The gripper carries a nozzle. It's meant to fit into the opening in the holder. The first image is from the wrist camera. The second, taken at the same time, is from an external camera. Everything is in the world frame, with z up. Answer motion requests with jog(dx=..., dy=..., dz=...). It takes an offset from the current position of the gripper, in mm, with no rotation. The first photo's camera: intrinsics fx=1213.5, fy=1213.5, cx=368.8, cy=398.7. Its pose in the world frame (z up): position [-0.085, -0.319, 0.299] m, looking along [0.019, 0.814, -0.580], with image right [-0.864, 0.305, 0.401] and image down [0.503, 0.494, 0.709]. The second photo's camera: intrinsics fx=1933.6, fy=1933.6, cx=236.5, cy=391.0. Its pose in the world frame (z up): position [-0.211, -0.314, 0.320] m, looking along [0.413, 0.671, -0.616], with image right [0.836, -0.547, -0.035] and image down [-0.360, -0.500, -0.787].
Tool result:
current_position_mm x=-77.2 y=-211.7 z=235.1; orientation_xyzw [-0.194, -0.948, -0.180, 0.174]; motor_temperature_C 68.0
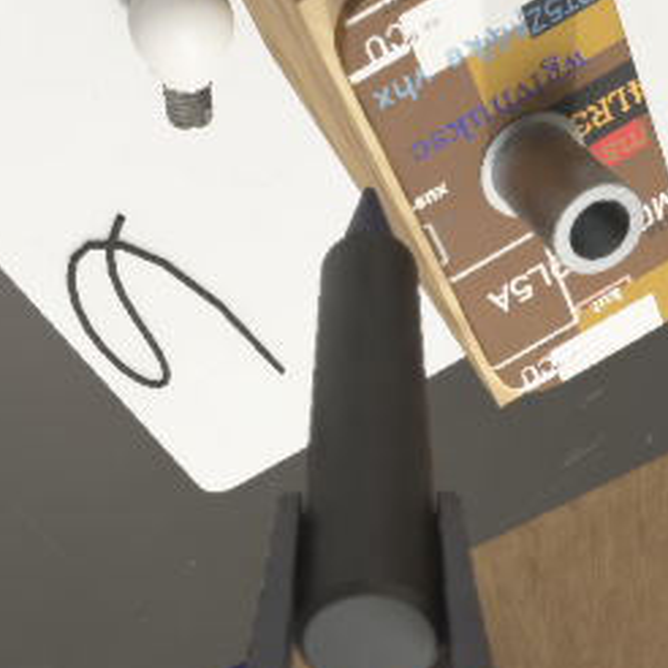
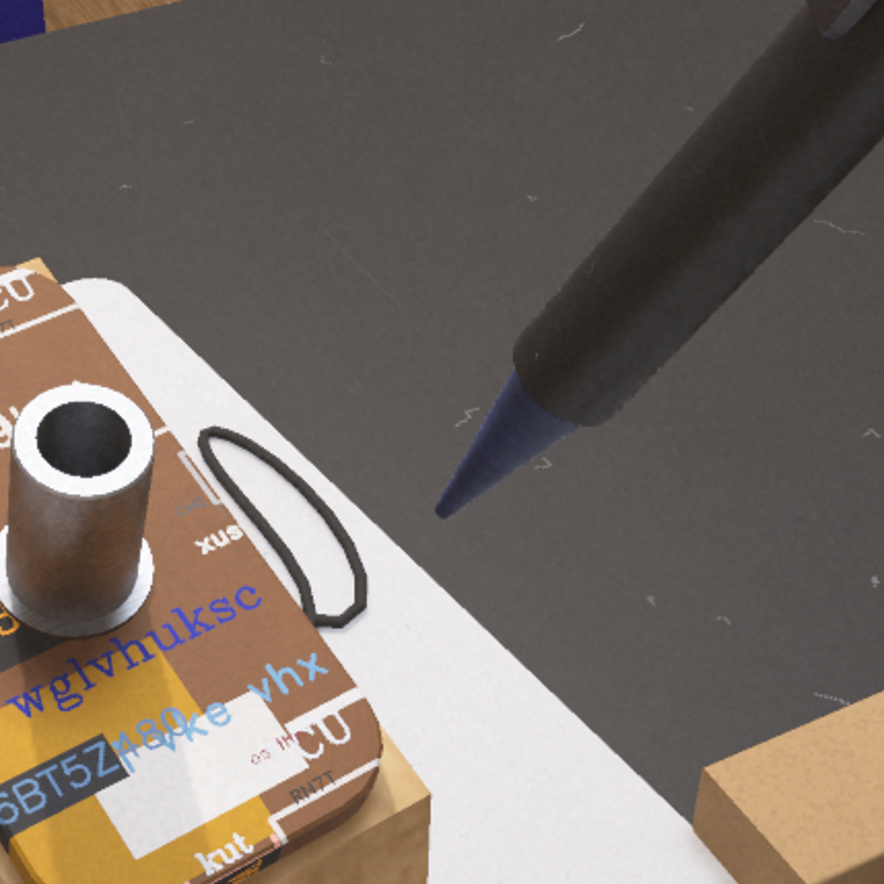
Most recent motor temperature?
68.0 C
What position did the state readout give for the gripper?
x=-77.2 y=-211.7 z=235.1
